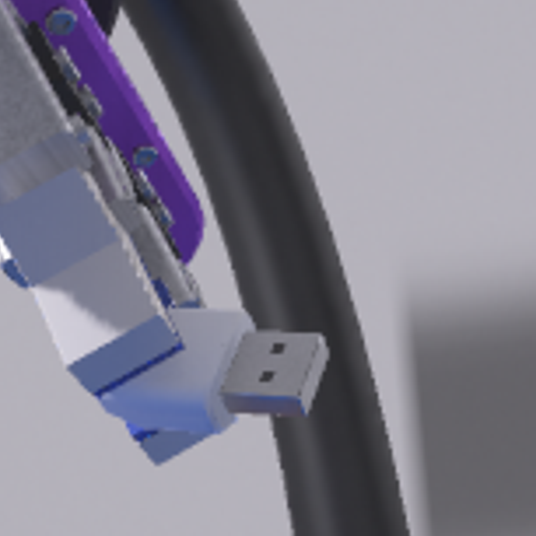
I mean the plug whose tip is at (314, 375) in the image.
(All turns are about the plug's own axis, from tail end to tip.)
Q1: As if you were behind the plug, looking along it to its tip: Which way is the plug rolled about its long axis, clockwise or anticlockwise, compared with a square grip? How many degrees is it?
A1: 11° anticlockwise
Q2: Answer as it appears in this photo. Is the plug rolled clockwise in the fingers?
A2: yes
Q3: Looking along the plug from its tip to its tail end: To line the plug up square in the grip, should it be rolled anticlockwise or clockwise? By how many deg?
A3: 11° anticlockwise
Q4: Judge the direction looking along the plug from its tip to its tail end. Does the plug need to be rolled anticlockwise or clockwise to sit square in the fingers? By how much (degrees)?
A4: 11° anticlockwise
